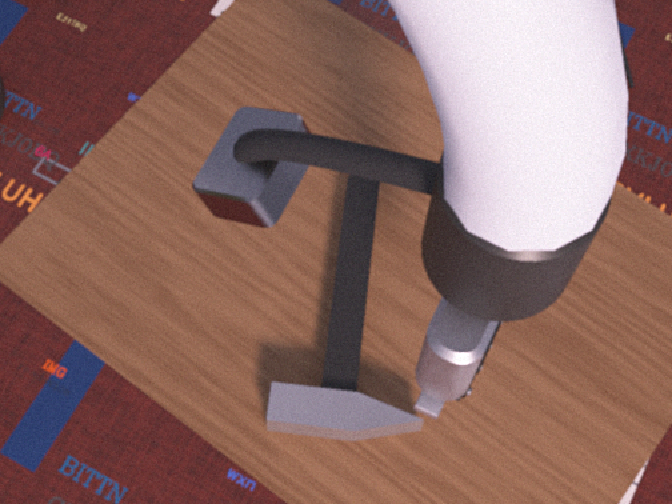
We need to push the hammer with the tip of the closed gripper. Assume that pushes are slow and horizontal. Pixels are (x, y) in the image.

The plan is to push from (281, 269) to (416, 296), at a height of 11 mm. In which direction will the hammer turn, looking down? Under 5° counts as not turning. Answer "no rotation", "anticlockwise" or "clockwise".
clockwise
